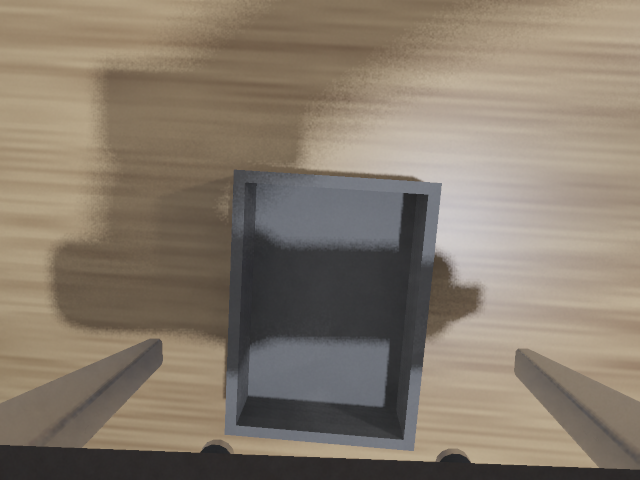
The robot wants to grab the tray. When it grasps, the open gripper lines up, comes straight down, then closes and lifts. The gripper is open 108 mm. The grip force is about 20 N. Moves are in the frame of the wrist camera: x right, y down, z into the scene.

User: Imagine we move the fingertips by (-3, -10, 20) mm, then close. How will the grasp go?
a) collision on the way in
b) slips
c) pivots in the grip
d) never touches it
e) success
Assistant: e

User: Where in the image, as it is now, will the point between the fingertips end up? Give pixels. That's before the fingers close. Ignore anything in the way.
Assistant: (325, 312)

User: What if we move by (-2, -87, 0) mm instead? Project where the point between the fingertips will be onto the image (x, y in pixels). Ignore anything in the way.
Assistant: (330, 73)
